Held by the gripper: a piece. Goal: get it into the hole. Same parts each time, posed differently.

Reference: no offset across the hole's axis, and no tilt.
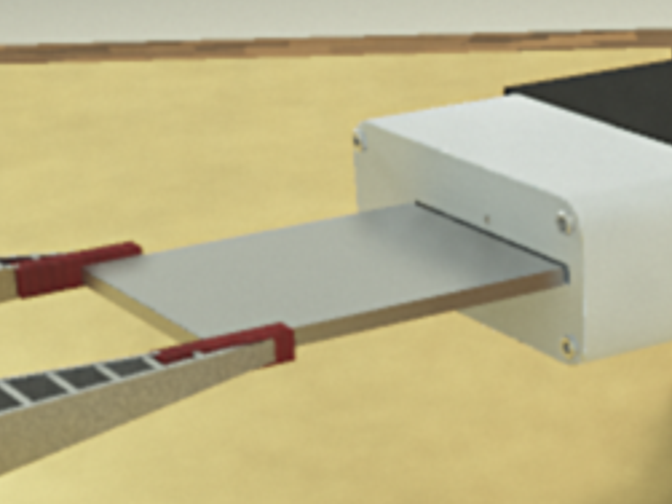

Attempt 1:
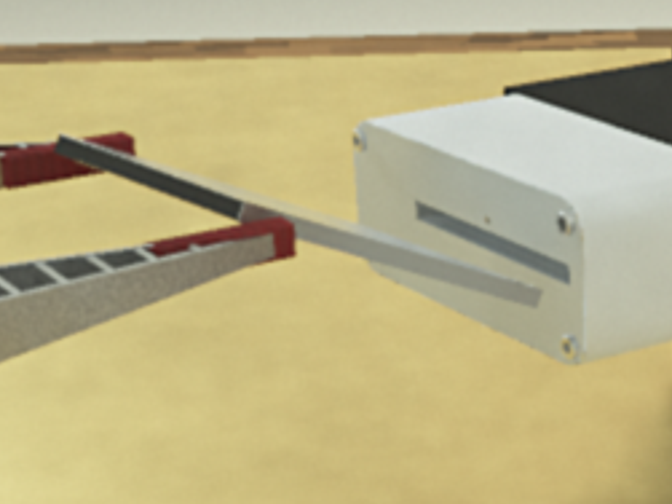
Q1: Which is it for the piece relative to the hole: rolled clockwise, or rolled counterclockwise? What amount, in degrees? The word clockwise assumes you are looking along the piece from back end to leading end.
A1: 0 degrees
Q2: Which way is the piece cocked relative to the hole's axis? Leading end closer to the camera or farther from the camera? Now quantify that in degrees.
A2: 17 degrees farther

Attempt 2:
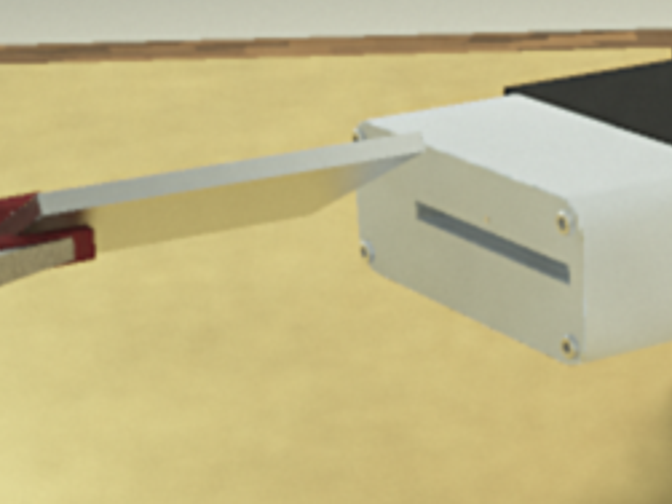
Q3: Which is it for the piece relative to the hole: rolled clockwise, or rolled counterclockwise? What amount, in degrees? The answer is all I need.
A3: 25 degrees counterclockwise
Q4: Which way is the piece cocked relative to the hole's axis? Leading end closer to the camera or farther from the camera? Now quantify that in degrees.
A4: 2 degrees closer
